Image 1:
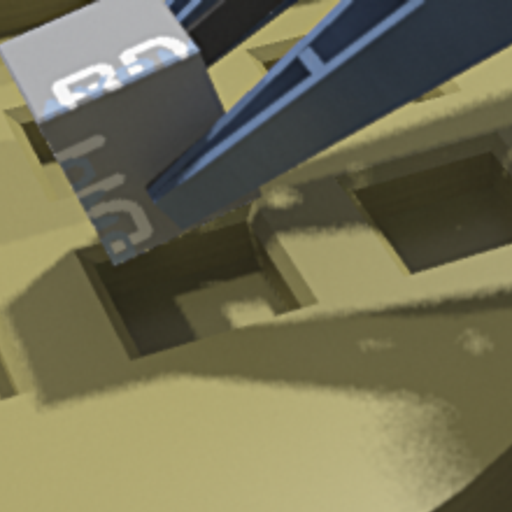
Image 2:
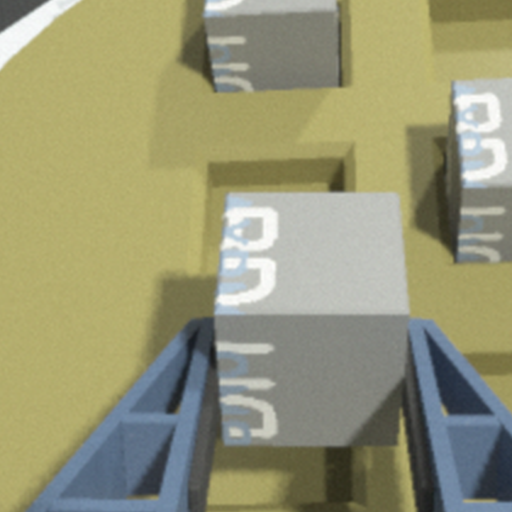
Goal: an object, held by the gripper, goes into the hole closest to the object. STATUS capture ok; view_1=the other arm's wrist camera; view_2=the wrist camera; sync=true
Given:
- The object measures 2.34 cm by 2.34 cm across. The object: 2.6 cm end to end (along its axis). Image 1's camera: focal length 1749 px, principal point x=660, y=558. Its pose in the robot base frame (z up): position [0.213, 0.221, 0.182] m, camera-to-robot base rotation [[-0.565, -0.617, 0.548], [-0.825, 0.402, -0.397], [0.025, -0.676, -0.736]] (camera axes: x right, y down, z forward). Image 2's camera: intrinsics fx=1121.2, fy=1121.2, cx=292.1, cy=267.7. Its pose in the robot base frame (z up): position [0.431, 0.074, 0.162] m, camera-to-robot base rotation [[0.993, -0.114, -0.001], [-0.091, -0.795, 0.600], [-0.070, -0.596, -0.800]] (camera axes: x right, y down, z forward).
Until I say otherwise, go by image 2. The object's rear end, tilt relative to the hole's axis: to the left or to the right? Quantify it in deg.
4.9 deg right
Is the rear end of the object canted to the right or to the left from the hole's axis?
Right
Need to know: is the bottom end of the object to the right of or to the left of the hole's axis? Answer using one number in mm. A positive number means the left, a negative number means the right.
-7
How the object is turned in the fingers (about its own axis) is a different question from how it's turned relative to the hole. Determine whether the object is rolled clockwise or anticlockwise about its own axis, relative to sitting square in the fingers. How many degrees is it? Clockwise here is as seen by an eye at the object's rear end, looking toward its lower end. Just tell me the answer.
0.0 deg
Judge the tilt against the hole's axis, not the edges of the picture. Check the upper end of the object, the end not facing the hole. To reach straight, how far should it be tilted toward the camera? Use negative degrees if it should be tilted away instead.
10.8°
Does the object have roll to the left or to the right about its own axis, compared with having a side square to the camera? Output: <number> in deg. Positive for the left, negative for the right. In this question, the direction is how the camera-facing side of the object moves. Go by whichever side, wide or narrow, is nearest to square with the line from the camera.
0.0
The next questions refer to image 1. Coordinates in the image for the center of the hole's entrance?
x=194, y=276
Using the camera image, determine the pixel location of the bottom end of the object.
x=166, y=193
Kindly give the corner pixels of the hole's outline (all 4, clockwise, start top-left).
x=90, y=254, x=245, y=210, x=301, y=299, x=139, y=348
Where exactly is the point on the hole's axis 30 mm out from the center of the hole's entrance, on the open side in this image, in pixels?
x=157, y=104
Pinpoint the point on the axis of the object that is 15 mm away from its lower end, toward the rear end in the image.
x=125, y=110
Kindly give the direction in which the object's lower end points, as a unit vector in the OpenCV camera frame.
[0.18, 0.63, 0.75]
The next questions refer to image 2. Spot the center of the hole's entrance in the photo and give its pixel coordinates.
x=268, y=421
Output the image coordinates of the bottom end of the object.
x=311, y=383
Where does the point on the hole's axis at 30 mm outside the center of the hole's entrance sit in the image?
x=248, y=308
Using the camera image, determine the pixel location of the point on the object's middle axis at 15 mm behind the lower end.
x=311, y=307
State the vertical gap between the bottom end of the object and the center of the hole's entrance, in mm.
11
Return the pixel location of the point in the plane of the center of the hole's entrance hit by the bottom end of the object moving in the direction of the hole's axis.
x=315, y=419
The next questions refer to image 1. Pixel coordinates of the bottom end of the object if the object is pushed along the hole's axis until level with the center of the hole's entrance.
x=178, y=250
